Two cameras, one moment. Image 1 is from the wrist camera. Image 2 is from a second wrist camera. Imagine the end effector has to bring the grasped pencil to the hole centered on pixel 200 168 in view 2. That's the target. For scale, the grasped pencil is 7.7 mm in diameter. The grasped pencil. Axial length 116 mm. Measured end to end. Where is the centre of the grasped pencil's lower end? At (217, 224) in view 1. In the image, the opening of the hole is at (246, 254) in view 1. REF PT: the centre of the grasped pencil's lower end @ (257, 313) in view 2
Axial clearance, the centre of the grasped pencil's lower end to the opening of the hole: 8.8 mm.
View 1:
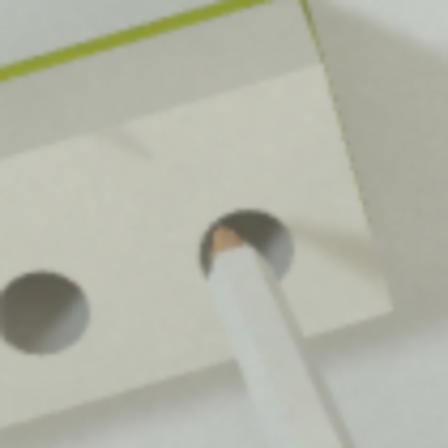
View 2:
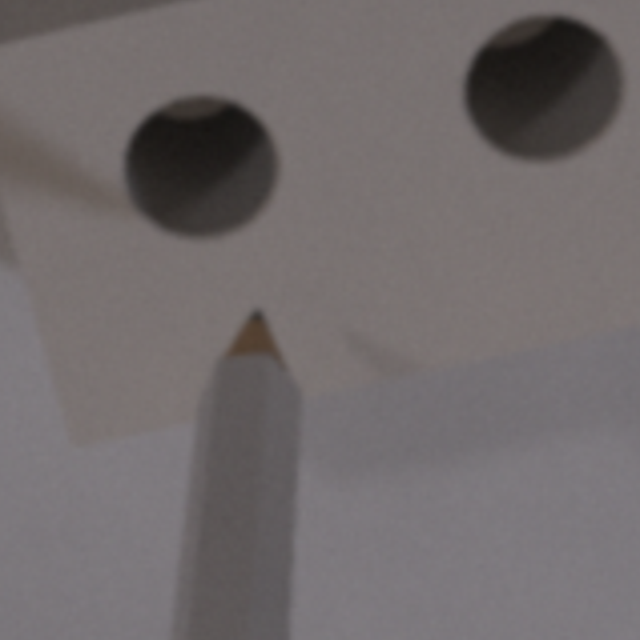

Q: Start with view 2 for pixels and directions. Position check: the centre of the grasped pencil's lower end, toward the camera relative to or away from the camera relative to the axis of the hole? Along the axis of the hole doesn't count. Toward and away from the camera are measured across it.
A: away
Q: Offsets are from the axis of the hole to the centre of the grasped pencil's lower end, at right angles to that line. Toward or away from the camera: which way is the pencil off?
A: Away from the camera
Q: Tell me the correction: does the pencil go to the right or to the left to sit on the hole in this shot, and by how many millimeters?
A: To the left, 3 millimeters
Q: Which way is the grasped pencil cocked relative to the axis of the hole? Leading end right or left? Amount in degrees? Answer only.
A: right, 6°
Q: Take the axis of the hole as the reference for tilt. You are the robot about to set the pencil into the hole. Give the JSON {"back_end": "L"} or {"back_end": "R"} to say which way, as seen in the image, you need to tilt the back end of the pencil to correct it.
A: {"back_end": "R"}
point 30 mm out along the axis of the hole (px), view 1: (271, 368)
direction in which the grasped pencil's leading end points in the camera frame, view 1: [-0.20, -0.40, 0.90]
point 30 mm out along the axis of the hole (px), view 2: (218, 330)
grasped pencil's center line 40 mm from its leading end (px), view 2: (235, 570)
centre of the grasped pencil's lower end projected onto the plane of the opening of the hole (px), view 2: (250, 267)
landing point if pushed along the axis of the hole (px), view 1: (211, 194)
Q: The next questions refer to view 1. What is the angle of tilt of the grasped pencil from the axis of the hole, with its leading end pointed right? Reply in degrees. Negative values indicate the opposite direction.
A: -6
